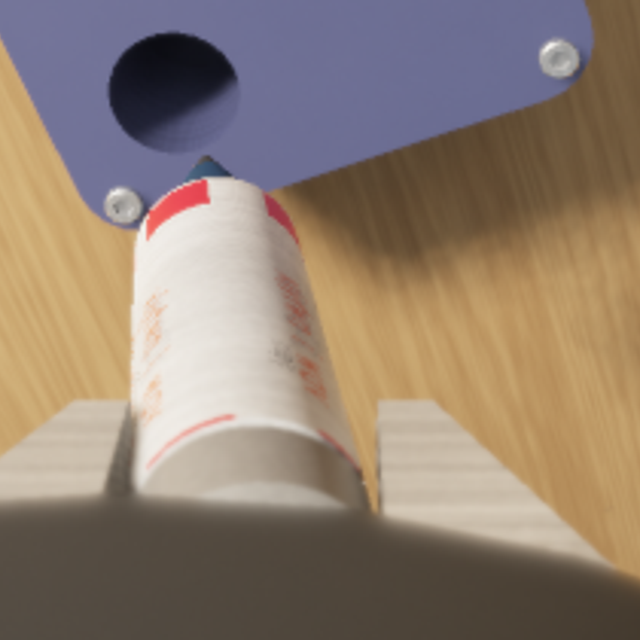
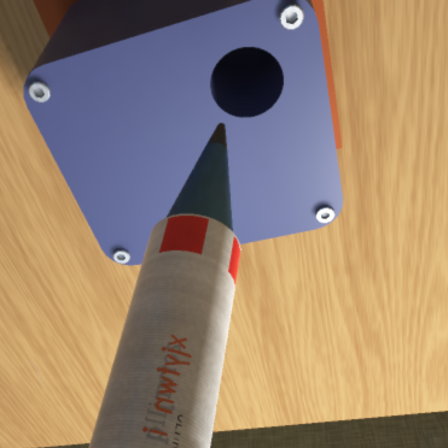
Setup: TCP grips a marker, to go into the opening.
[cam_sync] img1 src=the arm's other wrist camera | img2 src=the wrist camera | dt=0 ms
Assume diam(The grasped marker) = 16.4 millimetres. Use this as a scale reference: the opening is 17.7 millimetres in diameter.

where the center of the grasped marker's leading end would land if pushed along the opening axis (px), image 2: (222, 83)
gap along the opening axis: 22 mm
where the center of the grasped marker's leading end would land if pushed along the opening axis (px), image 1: (218, 91)
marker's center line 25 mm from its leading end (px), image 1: (213, 226)
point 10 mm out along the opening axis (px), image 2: (247, 102)
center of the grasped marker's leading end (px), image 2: (221, 126)
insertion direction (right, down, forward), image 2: [0.06, -0.69, 0.72]
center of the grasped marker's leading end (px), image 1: (206, 161)
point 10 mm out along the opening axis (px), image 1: (166, 125)

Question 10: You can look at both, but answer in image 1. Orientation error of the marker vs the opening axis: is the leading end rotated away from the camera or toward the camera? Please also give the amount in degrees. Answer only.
11 degrees away

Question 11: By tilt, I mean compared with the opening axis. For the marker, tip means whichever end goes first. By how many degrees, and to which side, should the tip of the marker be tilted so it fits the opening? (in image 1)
4° to the right

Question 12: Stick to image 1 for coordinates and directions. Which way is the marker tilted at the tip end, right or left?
Left
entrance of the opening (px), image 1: (174, 94)

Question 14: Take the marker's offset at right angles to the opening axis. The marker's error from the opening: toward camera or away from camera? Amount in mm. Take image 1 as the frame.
Toward camera, 2 mm.

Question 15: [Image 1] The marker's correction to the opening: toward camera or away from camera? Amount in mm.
Away from camera, 2 mm.
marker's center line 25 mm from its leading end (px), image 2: (203, 208)
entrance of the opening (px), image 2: (246, 83)

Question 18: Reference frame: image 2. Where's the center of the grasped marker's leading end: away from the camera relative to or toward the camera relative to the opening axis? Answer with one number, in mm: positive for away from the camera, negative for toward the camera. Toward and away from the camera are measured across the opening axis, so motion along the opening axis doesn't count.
-1
